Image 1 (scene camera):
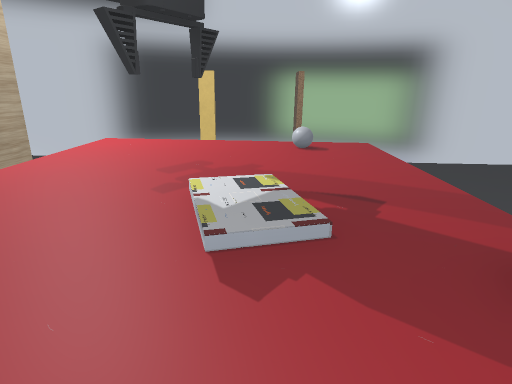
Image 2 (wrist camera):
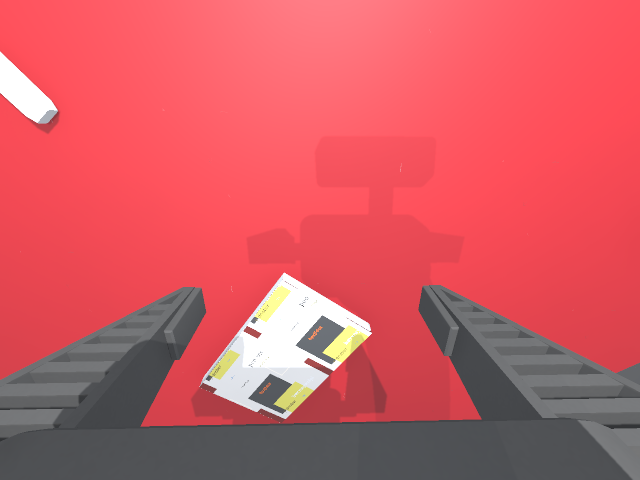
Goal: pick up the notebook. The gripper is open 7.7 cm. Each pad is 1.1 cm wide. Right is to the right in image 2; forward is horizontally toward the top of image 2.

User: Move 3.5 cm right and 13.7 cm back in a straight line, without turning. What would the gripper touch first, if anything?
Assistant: Nothing
